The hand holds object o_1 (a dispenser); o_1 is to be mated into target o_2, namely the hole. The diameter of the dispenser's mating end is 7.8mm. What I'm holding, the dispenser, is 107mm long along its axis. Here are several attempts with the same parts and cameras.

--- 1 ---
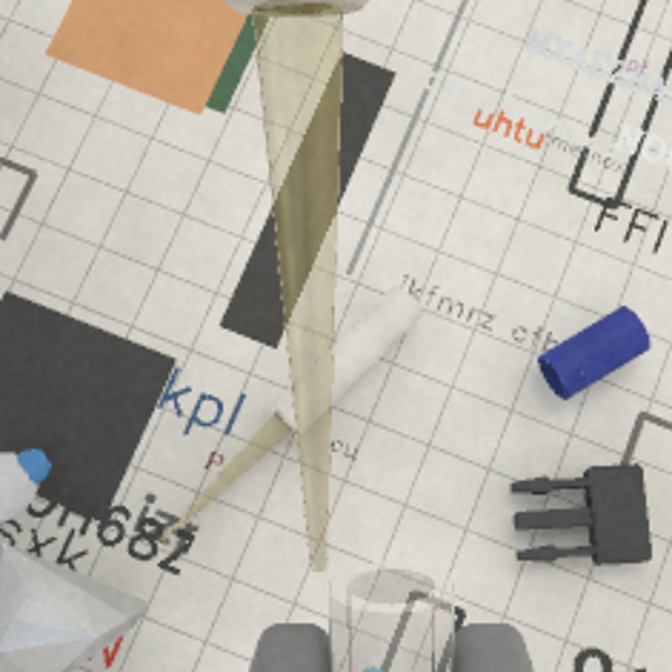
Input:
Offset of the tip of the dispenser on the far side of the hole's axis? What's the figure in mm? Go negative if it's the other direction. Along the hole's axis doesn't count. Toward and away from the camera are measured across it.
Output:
-2
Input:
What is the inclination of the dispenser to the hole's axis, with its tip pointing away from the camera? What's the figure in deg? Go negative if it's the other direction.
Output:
0
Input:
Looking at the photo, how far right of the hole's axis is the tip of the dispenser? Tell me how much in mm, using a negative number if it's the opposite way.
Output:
-7
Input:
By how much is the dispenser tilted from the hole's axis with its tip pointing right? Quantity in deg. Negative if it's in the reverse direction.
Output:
+1
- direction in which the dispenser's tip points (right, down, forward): [0.02, 0.97, 0.24]

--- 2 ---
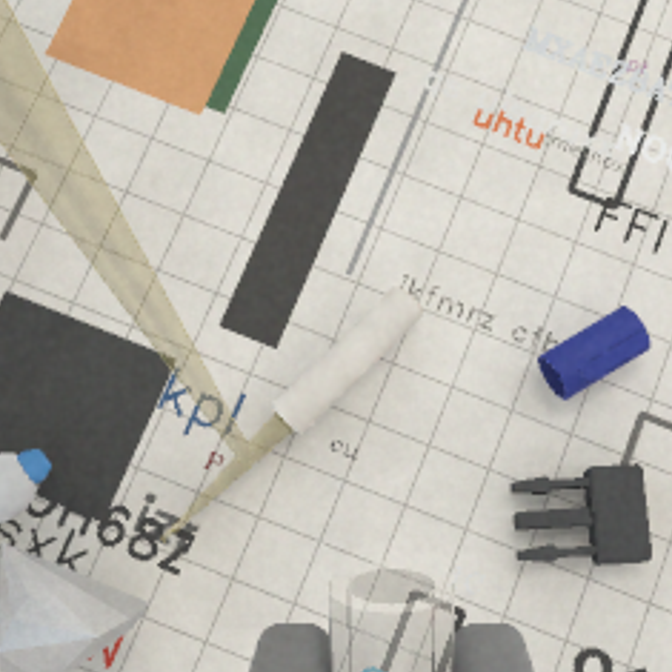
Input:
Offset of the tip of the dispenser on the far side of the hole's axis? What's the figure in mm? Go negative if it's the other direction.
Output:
+5
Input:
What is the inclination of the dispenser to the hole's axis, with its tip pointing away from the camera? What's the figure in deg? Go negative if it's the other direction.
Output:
+16
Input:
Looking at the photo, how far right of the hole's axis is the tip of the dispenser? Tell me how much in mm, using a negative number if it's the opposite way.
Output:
-14
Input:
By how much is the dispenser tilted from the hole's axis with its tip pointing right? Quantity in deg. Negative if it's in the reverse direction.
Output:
+26
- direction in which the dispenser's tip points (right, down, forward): [0.41, 0.77, 0.49]

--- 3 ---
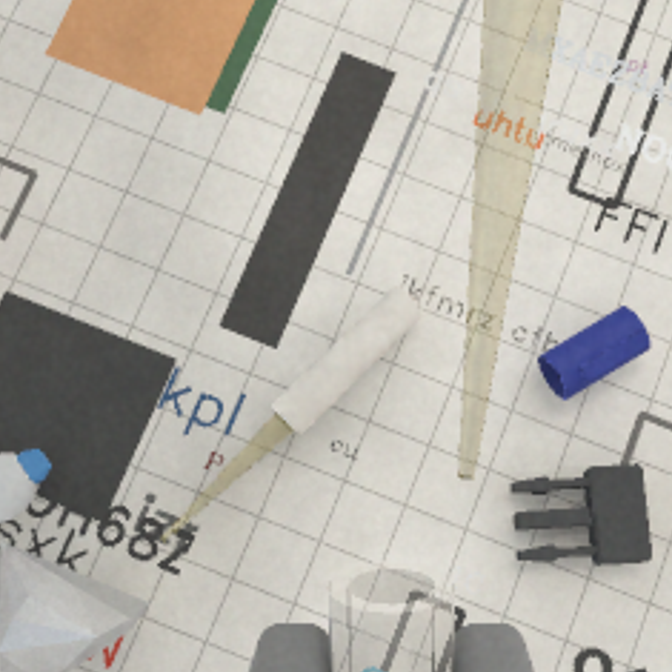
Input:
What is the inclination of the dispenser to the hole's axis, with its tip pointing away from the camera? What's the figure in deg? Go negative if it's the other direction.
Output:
-4
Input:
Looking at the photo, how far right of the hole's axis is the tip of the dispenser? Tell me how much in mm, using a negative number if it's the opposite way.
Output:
+7
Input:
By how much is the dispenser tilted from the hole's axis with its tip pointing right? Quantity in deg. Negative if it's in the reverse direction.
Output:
-6
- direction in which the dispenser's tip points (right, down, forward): [-0.10, 0.98, 0.18]

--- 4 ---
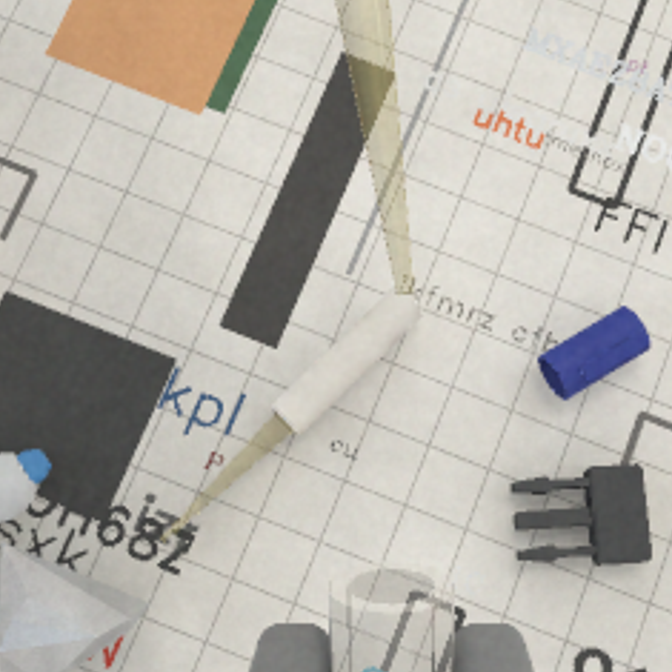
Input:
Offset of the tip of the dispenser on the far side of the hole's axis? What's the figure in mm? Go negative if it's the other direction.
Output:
-3
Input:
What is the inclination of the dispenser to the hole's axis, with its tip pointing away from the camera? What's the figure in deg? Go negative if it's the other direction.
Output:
-16
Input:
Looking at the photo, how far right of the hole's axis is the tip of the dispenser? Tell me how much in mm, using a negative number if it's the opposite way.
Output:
+1
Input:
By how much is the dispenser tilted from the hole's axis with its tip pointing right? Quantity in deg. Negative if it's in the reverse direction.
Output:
+8
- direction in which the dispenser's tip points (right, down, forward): [0.14, 0.99, -0.04]

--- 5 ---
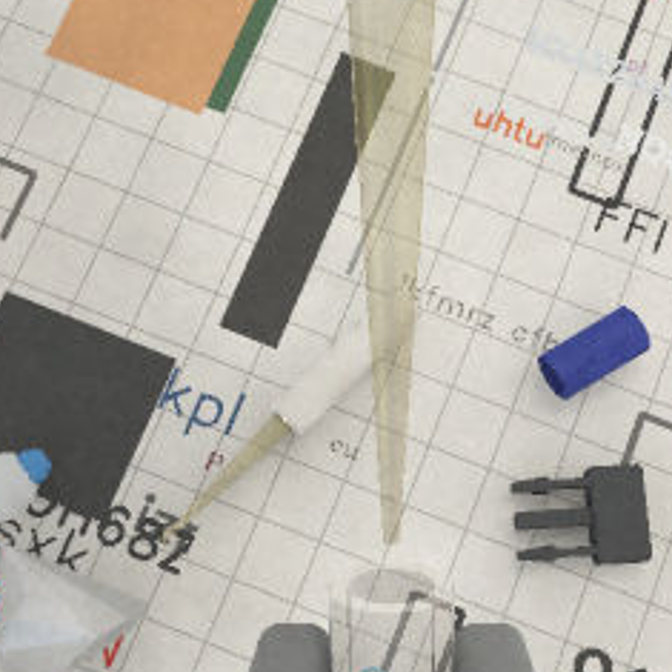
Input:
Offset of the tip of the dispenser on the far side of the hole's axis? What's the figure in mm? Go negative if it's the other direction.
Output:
0
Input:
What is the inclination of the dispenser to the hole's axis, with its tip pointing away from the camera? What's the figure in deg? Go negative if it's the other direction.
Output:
0
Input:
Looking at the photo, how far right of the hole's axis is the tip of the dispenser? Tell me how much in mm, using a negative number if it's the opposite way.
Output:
0
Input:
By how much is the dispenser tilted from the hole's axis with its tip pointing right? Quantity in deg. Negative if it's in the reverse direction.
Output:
0
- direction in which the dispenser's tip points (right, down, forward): [0.00, 0.97, 0.24]

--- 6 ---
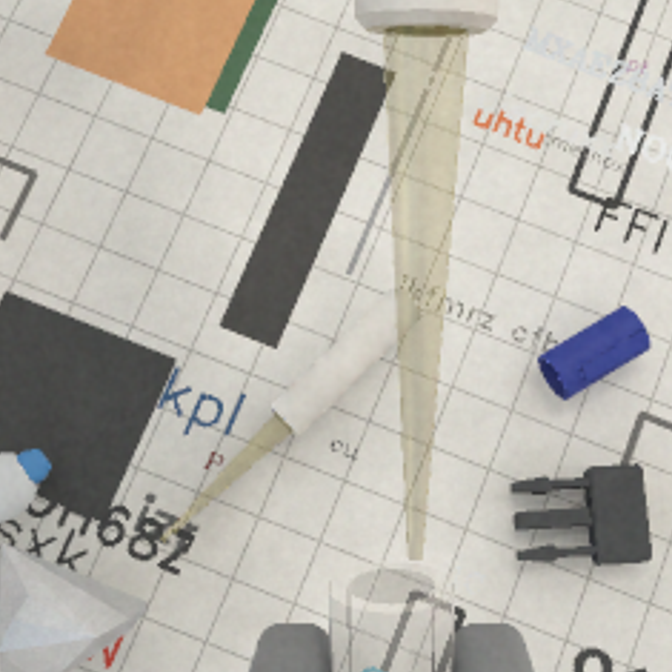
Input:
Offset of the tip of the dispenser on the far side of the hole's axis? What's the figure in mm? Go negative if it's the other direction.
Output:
+4
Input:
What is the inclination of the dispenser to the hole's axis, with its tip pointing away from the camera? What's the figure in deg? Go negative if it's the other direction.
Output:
0
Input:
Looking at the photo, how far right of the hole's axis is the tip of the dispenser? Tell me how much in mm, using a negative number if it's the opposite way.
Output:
+2
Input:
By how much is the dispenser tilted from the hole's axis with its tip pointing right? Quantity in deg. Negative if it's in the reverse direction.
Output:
-1
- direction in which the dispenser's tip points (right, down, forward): [-0.01, 0.97, 0.23]
